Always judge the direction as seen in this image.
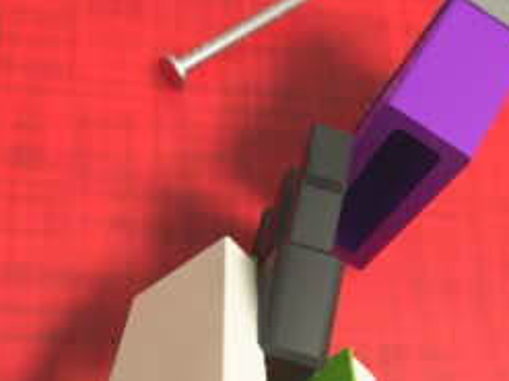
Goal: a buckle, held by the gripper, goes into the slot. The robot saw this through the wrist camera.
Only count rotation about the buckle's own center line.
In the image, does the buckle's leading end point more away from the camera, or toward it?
away
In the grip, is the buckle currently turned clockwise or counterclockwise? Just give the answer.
counterclockwise
